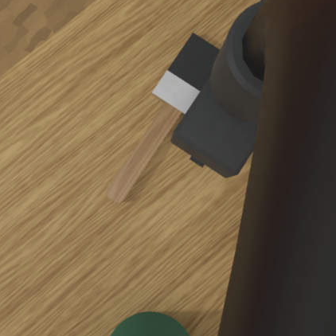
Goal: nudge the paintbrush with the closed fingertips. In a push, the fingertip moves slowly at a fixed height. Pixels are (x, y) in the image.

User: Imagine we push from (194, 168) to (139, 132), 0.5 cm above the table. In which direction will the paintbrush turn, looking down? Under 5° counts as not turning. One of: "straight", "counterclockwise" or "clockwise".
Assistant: clockwise
